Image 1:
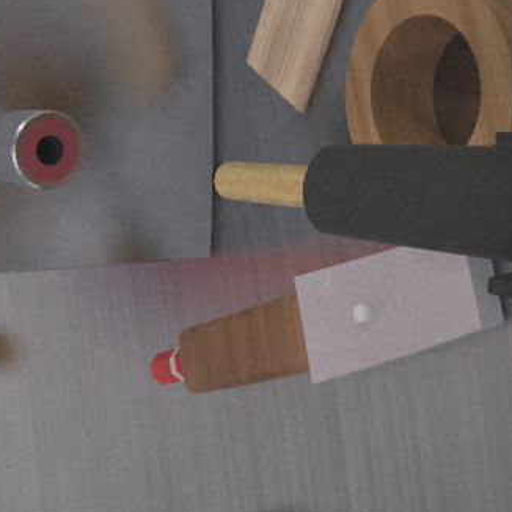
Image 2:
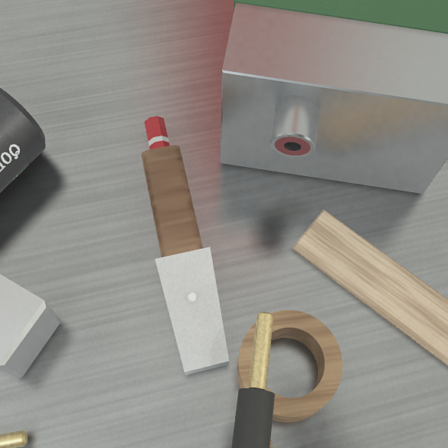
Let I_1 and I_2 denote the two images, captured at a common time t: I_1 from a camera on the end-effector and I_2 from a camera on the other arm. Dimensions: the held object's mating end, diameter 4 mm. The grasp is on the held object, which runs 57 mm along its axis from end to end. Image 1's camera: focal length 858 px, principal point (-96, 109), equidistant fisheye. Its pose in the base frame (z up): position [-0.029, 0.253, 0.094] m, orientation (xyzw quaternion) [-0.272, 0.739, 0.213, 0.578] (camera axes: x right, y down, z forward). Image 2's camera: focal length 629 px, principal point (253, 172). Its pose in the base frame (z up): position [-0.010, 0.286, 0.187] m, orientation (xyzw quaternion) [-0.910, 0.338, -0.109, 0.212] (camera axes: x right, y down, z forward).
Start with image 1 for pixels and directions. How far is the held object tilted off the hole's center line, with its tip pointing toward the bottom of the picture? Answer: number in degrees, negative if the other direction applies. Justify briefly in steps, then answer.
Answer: Tip at (226, 179)
30 mm back along its center line: (432, 197)
If it were straight, that would be at (436, 205)
The difference has a component of 7.4 px toward the top of the picture
At about 12.79 px/mm, that's 7.4 / 12.79 = 0.6 mm
Its tail end leans asin(0.6 / 30) = 1° that way, so its tip points toward the bottom of the picture
Answer: 1

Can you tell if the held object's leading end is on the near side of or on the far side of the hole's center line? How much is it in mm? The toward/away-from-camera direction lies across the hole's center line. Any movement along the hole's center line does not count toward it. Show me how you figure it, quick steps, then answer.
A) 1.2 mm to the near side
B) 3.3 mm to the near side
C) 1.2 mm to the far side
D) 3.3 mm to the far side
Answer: Image 1: tip at (226, 179), hole at (50, 150)
Image 2: tip at (265, 313), hole at (292, 146)
Let g be the gap along the axis, d the offset away from image 1's camera, and s the offset downward in image 1
s ≈ 1.1 mm
In image 1 it looks 19.5 mm out along the axis: 0.4 g + 0.91 d - 0.01 s = 19.5
In image 2 it looks 40.1 mm out along the axis: 0.86 g + 0.5 d - 0.09 s = 40.1
Solving: g = 46.0 mm, d = 1.2 mm
Answer: C

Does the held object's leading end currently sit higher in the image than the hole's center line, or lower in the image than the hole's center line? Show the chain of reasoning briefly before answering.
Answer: Tip at (226, 179), hole at (50, 150)
Gap along the axis ≈ 46.1 mm
Pushed straight in, it lands at (54, 158)
Its miss has a component of 7.0 px toward the bottom of the picture
Scale that way ≈ 6.44 px/mm
Offset = 7.0 / 6.44 = 1.1 mm
Answer: Lower

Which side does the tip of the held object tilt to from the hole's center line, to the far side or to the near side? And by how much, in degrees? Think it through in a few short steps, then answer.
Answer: Tip at (226, 179)
30 mm back along its center line: (432, 197)
If it were straight, that would be at (436, 205)
The difference has a component of 4.5 px to the near side
At about 7.74 px/mm, that's 4.5 / 7.74 = 0.6 mm
Its tail end leans asin(0.6 / 30) = 1° that way, so its tip points to the far side
Answer: Far side, 1°
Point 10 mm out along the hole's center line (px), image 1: (77, 153)
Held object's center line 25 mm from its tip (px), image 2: (253, 425)
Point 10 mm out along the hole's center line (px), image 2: (288, 178)
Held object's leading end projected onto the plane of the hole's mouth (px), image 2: (287, 147)

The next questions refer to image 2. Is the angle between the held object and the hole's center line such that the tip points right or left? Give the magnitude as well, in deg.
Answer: Left, 1°
